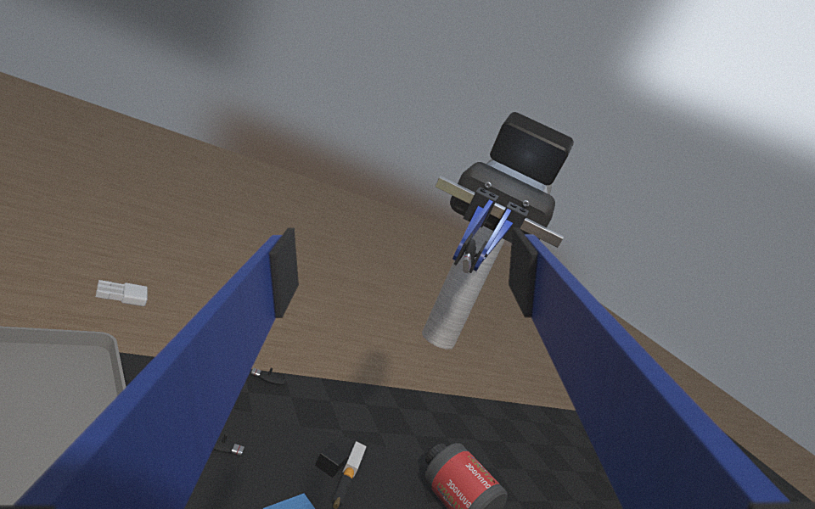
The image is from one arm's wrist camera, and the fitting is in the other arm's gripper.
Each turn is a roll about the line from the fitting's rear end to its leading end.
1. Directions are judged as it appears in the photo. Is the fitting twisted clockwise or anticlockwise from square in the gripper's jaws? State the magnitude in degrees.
26° anticlockwise
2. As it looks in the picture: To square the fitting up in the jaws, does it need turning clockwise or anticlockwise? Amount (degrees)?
26° clockwise
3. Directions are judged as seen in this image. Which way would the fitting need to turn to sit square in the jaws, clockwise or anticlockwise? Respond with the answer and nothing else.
Clockwise
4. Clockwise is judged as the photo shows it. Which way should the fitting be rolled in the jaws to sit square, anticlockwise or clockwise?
Clockwise
